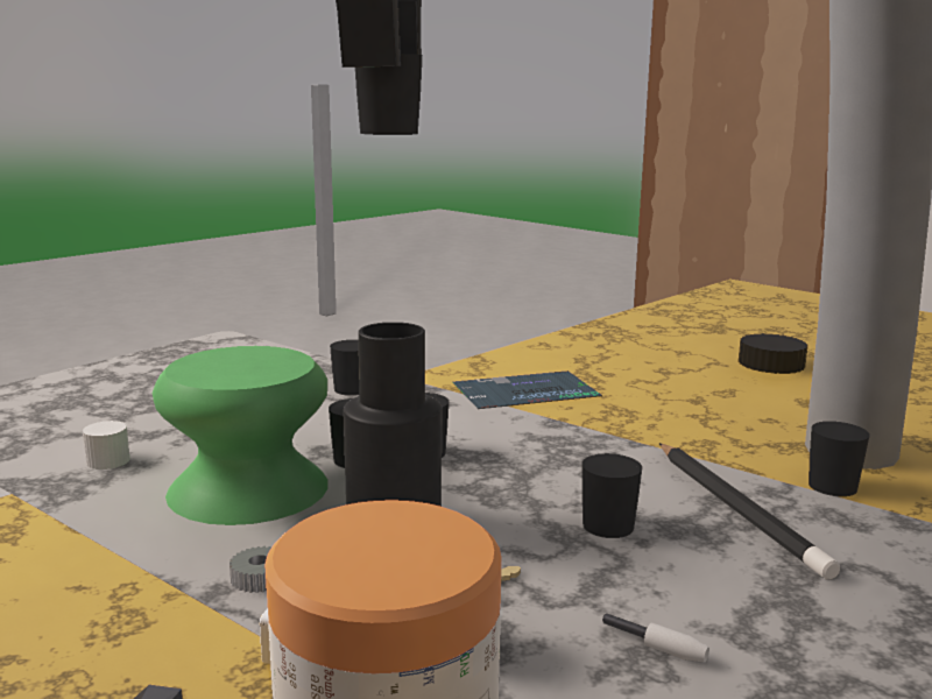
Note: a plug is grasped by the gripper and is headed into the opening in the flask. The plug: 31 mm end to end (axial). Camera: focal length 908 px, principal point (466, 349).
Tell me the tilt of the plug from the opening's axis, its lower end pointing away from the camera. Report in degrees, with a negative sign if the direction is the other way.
0
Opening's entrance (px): (391, 330)
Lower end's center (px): (389, 133)
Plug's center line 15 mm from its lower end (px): (388, 95)
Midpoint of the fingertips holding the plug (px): (383, 67)
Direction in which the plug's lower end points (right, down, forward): [-0.01, 0.96, 0.28]
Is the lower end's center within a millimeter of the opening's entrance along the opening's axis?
No
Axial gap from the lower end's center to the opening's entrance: 83 mm
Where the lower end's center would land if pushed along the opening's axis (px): (391, 330)
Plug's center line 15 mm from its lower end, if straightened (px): (388, 95)
